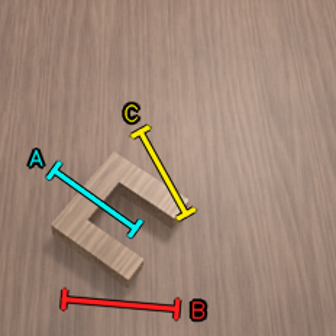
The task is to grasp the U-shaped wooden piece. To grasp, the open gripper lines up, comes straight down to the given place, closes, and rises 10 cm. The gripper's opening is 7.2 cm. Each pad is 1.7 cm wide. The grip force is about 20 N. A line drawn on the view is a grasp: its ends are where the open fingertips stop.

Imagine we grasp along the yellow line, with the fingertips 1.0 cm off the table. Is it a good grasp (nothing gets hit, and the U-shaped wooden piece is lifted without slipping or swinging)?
No.
